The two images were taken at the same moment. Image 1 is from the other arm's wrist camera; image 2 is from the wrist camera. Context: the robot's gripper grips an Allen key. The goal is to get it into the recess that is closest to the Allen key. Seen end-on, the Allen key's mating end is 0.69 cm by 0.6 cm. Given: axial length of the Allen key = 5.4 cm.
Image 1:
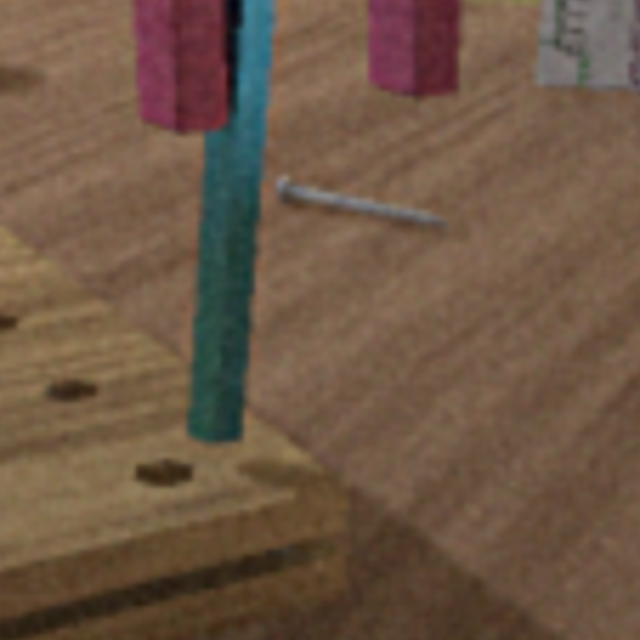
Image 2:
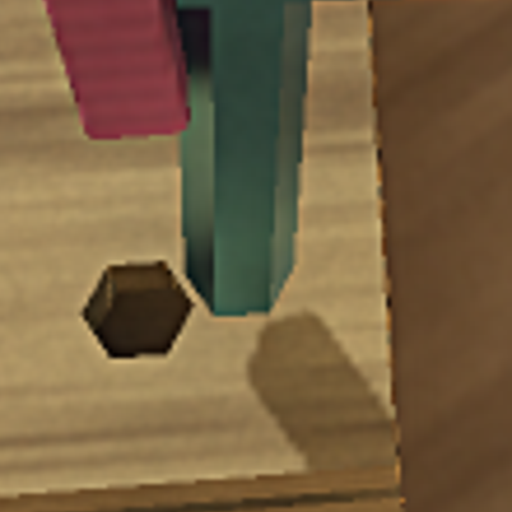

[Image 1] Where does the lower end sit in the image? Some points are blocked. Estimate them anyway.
[214, 435]
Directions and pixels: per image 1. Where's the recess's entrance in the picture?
[164, 473]
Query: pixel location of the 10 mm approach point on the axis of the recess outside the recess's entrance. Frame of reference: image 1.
[161, 387]
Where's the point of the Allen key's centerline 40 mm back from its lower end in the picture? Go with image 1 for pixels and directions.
[240, 58]
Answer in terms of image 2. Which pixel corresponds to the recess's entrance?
[137, 309]
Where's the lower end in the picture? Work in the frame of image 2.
[239, 272]
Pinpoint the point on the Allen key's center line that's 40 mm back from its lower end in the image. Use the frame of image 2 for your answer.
[243, 17]
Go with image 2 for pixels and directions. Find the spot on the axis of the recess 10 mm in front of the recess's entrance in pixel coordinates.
[119, 259]
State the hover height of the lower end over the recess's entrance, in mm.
2.5 mm
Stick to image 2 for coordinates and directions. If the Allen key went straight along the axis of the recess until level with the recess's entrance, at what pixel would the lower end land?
[242, 284]
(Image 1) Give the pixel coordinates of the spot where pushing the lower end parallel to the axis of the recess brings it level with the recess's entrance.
[215, 456]
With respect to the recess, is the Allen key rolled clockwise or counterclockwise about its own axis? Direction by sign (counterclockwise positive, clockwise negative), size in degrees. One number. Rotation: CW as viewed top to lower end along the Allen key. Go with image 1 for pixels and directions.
+0.9
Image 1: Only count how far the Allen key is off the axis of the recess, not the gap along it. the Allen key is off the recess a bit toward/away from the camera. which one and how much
away, 4.0 mm
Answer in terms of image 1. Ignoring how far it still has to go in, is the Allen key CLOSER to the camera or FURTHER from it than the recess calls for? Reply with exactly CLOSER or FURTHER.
FURTHER
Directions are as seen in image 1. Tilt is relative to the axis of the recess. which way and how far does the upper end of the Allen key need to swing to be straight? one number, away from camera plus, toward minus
-2.4°
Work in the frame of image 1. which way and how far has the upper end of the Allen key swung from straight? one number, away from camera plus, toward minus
+2.4°
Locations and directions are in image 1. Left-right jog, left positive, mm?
5.5 mm
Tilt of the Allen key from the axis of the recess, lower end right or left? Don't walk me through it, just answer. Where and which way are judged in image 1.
Left
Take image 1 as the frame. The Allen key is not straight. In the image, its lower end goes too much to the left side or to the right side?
left
